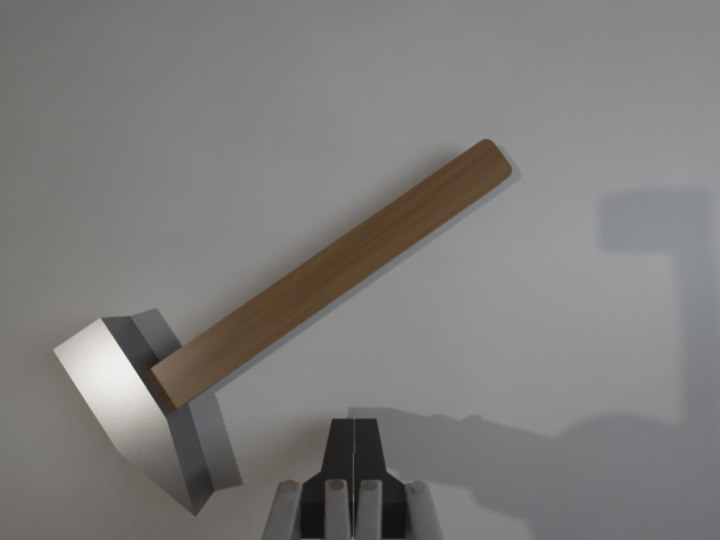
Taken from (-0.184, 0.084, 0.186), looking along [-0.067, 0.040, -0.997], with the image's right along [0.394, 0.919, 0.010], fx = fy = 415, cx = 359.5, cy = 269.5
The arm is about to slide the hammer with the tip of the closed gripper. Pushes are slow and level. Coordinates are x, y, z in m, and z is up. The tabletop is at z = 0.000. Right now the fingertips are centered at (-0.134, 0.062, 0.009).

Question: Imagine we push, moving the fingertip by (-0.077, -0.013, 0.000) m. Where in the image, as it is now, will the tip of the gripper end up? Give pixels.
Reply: (253, 274)

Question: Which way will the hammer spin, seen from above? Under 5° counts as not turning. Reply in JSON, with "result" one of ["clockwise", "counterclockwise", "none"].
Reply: {"result": "counterclockwise"}
